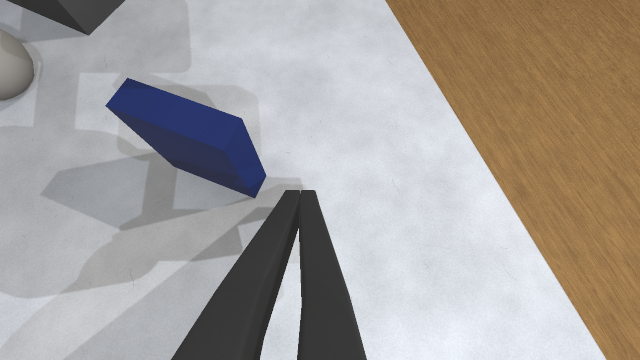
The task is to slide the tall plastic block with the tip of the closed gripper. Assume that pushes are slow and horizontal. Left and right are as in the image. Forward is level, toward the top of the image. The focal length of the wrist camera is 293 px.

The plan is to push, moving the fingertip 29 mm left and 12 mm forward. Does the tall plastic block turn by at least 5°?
No.

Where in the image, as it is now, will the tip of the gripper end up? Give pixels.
[250, 183]

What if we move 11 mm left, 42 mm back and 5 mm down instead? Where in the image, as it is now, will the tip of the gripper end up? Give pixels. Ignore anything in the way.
[278, 284]
